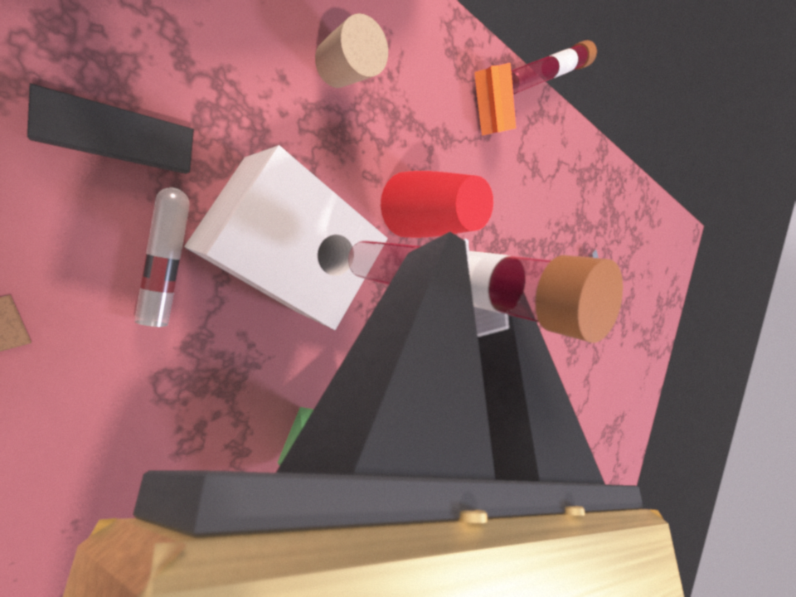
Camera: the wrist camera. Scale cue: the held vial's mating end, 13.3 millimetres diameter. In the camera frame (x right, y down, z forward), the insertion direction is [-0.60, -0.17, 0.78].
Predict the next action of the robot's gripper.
It's lined up and straight, so push it straight in.
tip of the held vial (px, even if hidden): [363, 259]
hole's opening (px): [336, 255]
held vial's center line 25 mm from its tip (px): [406, 266]
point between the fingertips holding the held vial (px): [463, 259]
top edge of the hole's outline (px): [339, 234]
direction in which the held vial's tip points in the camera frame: [-0.59, -0.17, 0.79]
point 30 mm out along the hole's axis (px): [379, 262]
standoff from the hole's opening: 20.7 mm
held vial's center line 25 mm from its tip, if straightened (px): [407, 266]
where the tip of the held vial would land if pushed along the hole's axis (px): [335, 254]
